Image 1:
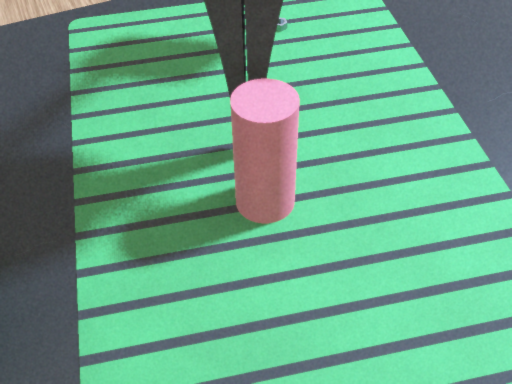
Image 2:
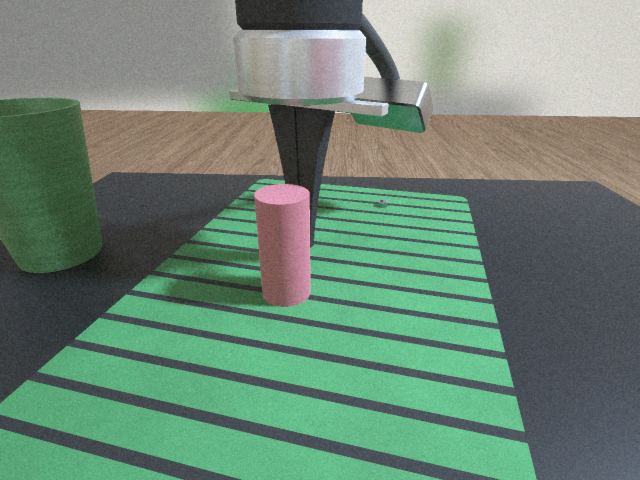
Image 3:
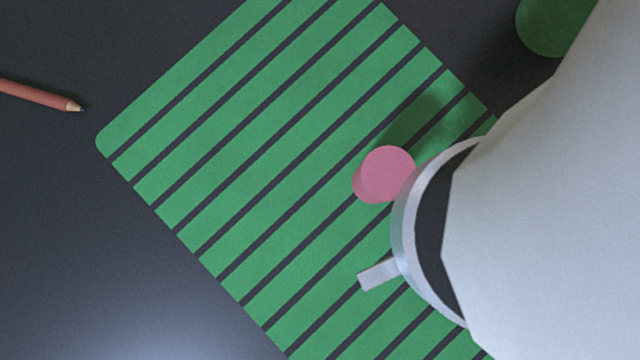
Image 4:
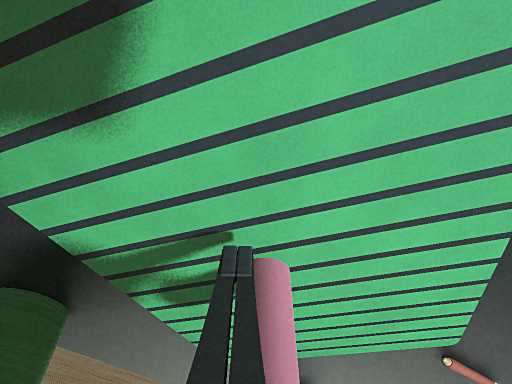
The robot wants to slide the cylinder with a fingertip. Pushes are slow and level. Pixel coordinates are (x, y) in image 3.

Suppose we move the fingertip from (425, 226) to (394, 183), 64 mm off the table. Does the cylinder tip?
Yes
